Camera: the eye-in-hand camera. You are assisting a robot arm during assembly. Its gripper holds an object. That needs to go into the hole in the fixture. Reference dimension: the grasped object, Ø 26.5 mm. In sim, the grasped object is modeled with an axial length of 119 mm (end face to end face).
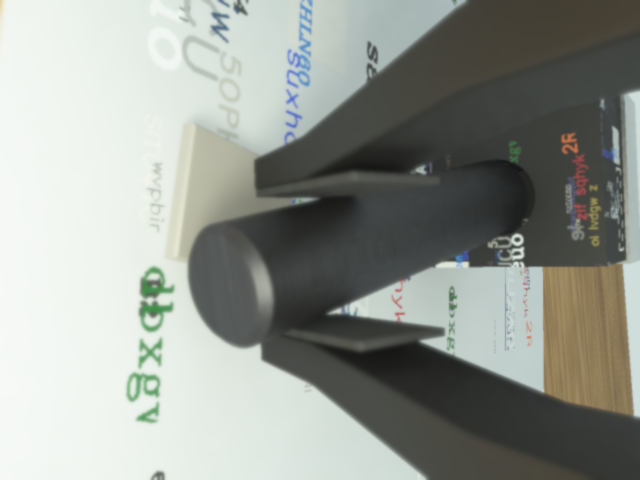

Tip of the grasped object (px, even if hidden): (493, 197)
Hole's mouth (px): (496, 197)
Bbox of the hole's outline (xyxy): [459, 159, 535, 235]
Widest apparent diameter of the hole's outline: 77 px
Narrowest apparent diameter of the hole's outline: 74 px
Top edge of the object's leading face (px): (495, 165)
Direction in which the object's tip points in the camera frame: [0.67, -0.21, 0.71]
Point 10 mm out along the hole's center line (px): (486, 196)
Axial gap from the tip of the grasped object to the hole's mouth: 2.8 mm
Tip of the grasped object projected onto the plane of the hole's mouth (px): (496, 197)
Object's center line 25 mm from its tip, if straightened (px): (466, 194)
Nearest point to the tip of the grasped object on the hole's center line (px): (493, 197)

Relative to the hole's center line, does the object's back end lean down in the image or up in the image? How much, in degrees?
12° down

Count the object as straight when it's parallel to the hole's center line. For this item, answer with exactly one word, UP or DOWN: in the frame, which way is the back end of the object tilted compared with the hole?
DOWN

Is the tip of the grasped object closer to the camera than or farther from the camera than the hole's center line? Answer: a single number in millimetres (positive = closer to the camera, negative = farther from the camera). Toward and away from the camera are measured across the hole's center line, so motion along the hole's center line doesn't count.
0.0

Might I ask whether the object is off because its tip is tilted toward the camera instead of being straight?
Yes

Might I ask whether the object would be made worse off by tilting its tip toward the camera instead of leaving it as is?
Yes
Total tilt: 14°
